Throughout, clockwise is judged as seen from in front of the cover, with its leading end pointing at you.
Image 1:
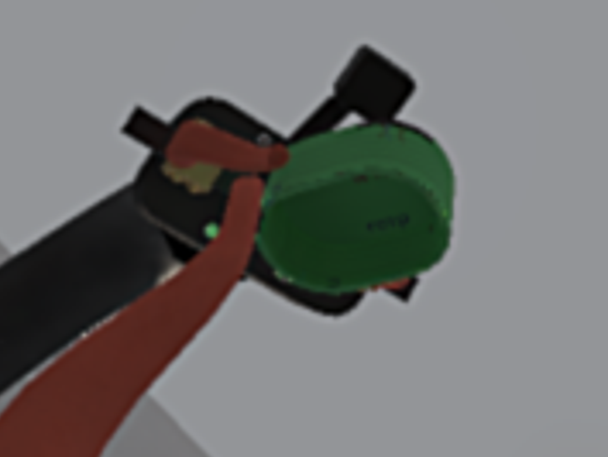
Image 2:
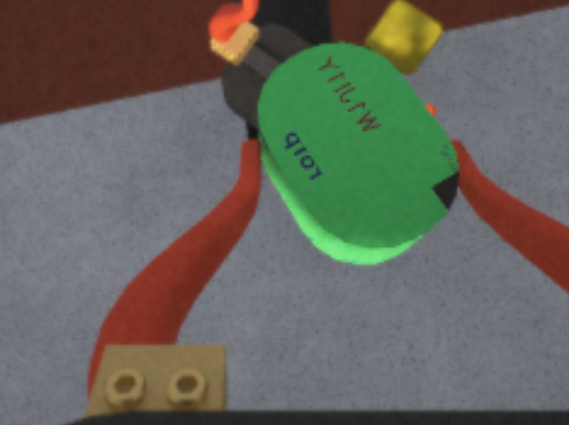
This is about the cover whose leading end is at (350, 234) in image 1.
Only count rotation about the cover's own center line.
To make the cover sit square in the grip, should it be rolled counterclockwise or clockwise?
Counterclockwise

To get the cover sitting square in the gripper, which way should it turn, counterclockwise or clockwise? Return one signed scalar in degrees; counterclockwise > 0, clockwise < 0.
30.2
